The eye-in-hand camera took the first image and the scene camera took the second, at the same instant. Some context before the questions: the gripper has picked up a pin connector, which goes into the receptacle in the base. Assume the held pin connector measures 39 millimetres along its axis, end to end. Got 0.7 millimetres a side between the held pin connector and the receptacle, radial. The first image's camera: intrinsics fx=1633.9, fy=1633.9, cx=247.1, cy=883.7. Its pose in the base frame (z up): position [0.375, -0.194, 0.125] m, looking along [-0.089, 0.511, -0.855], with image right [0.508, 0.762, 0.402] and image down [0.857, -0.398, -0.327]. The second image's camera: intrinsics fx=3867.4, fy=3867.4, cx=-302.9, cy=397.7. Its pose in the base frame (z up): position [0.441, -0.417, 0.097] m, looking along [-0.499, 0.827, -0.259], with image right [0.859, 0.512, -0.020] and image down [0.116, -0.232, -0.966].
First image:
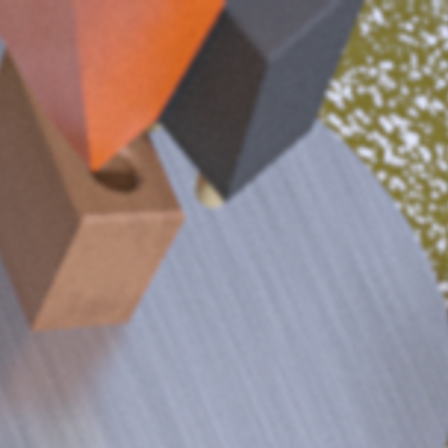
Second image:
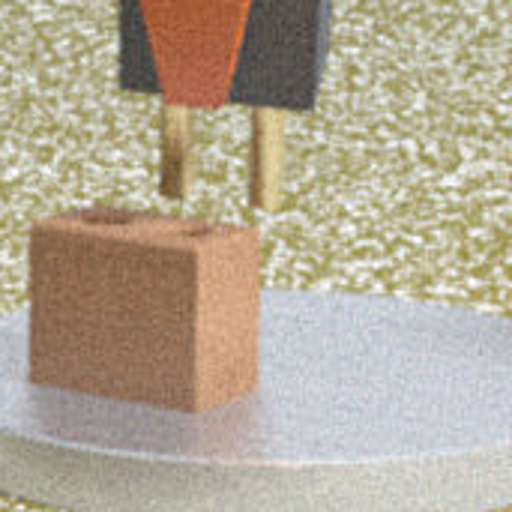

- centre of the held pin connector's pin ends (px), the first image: (180, 151)
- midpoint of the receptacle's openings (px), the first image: (98, 127)
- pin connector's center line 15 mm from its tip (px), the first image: (197, 74)
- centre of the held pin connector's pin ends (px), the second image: (220, 194)
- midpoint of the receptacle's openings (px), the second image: (144, 224)
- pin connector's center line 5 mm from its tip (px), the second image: (221, 151)
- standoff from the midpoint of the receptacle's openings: 2.4 mm
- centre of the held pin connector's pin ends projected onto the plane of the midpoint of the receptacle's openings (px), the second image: (219, 220)
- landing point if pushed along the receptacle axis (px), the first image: (170, 170)

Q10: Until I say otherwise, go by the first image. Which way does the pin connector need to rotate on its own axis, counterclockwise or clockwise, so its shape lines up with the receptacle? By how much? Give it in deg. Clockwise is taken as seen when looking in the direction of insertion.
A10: 24 deg clockwise

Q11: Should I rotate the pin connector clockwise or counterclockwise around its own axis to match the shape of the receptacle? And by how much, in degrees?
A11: 24 deg clockwise

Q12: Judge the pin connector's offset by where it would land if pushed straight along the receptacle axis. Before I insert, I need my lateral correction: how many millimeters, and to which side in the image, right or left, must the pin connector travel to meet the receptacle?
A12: 6.9 mm, left

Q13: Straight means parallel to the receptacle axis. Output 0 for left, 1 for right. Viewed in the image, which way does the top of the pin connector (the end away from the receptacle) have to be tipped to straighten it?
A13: 1

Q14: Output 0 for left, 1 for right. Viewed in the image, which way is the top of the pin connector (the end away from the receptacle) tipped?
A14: 0

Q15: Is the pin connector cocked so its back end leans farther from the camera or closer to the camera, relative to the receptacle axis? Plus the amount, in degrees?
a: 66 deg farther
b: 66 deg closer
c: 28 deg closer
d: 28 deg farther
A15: c
